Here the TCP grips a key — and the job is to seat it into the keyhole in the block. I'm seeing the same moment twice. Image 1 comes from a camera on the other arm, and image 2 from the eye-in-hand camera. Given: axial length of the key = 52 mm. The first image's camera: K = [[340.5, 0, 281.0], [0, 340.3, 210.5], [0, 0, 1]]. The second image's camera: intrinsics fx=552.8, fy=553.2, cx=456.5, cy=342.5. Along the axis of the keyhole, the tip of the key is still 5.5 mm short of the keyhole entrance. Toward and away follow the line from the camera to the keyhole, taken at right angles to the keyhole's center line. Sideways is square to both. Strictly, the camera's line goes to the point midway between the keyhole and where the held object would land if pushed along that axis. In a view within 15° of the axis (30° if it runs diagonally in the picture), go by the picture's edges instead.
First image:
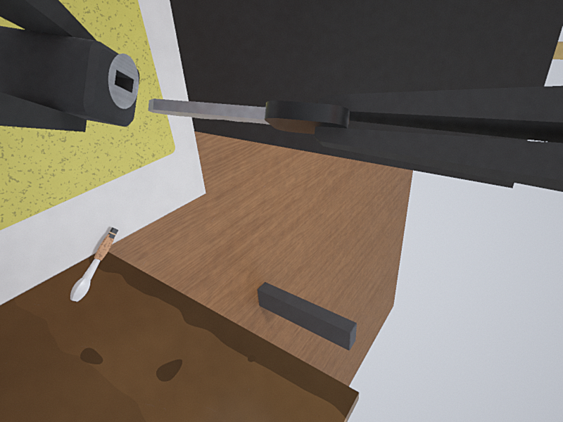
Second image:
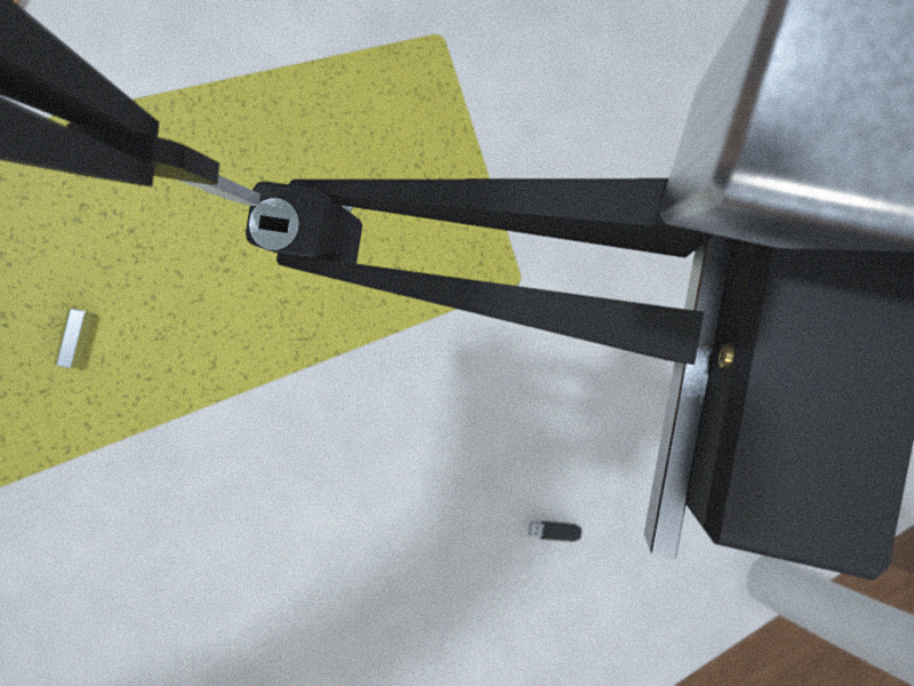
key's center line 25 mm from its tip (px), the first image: (240, 114)
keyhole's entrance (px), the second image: (273, 224)
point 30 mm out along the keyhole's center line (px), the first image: (239, 101)
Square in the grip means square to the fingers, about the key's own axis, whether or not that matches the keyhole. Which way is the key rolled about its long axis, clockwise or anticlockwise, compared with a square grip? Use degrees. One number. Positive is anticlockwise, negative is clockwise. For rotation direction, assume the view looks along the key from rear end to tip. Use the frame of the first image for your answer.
0.0
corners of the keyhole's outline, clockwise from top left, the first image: (116, 69), (133, 79), (132, 93), (114, 84)
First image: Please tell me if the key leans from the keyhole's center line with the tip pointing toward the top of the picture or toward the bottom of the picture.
down
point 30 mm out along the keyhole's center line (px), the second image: (206, 193)
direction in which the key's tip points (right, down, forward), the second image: [0.03, -0.09, 1.00]
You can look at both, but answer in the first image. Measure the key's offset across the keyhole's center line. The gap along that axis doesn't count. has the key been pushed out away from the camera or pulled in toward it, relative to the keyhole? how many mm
pushed out away from the camera, 4 mm
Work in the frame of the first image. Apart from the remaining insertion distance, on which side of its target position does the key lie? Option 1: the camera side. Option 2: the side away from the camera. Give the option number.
2
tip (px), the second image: (250, 199)
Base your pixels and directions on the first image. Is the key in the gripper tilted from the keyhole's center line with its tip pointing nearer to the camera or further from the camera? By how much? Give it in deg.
4.8 deg further
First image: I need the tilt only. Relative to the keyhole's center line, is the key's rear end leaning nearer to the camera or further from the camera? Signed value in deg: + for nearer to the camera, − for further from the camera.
4.8
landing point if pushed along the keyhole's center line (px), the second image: (260, 204)
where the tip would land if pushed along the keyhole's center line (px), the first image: (131, 103)
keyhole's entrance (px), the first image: (124, 81)
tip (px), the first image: (150, 106)
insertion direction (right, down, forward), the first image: [-0.98, -0.19, 0.09]
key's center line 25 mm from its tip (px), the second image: (199, 178)
